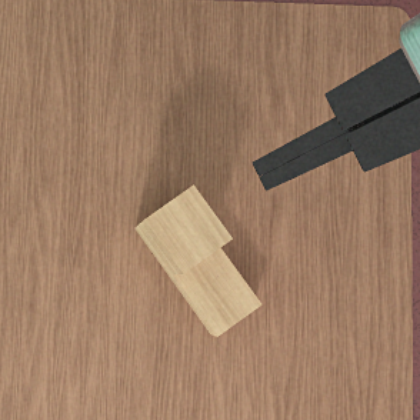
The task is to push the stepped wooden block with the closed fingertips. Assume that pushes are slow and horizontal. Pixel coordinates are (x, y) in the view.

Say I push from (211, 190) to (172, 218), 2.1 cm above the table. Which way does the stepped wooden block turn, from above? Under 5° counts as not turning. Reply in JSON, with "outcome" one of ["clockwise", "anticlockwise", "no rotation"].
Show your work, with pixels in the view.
In the view, it goes mostly left.
The center of mass is at (190, 250).
The push's line passes above the center of mass.
Pushing left, above the center of mass, turns it counterclockwise.
Answer: {"outcome": "anticlockwise"}
